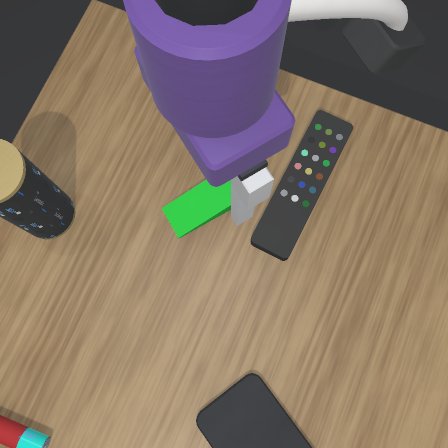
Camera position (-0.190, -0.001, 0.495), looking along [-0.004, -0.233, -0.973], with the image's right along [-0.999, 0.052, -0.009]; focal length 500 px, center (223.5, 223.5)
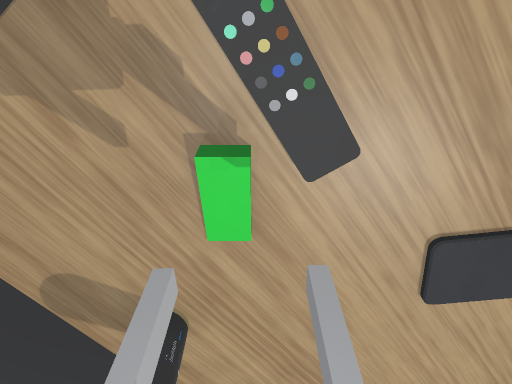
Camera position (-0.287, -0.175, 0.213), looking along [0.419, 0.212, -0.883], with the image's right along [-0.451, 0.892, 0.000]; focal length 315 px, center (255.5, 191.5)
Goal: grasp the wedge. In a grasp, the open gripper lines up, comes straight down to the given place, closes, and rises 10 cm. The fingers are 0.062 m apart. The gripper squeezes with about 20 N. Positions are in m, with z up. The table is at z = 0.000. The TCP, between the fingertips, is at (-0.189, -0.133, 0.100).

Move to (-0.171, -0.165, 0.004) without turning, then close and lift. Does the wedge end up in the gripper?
No
